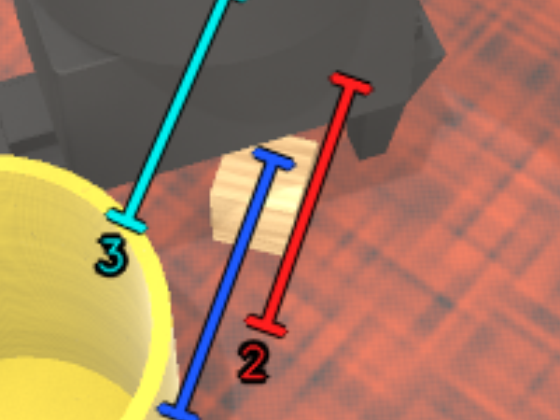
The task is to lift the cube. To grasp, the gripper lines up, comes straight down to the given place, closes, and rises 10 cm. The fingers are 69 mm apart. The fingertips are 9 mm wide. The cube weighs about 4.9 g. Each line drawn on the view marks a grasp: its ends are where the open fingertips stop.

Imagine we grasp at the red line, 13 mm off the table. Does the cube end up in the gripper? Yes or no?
Yes
